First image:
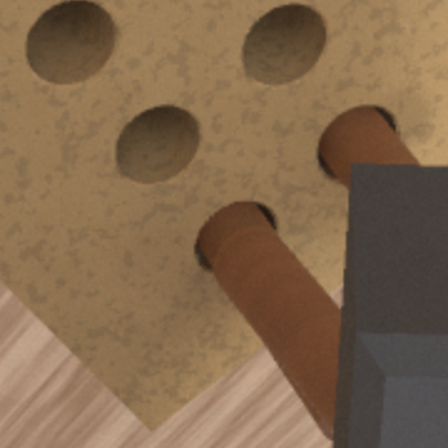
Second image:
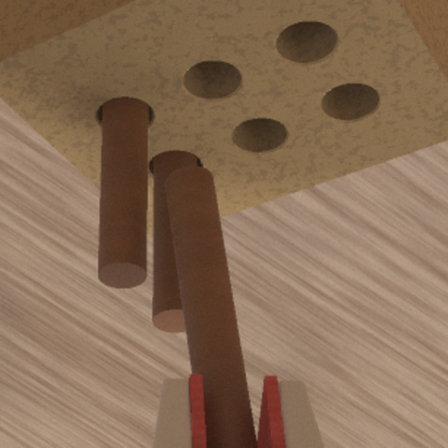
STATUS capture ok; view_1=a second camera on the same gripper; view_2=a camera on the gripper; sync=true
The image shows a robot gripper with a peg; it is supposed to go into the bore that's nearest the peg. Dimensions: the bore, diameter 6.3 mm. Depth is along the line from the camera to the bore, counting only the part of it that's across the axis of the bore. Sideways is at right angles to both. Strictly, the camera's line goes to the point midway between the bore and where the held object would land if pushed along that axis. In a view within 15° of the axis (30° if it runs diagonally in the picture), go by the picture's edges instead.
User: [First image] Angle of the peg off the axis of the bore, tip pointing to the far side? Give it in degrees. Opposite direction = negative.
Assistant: 6
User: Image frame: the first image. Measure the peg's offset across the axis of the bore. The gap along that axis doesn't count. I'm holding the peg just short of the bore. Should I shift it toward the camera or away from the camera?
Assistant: I should shift it toward the camera.
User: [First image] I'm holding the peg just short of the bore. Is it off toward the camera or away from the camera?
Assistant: It's off away from the camera.
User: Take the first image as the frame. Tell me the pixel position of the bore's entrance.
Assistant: (158, 146)
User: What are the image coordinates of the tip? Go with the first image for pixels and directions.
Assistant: (249, 261)
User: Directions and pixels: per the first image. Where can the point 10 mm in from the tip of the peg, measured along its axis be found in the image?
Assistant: (307, 332)
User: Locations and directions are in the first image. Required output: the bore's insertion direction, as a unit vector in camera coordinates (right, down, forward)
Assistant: [-0.37, -0.62, 0.69]
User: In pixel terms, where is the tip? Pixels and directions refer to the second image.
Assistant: (189, 181)
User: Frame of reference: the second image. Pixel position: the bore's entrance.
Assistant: (212, 81)
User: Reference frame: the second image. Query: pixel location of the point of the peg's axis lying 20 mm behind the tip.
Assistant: (214, 344)
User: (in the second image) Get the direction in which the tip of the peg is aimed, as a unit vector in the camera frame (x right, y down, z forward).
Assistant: [-0.09, -0.89, 0.44]
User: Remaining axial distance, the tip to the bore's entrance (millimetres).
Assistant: 12 mm
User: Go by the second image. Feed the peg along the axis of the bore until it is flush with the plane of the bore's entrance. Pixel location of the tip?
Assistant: (188, 94)
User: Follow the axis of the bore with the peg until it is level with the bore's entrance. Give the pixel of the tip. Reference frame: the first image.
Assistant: (187, 170)
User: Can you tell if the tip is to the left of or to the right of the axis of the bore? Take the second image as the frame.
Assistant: left
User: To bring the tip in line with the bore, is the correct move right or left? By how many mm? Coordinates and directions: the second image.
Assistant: 3 mm right
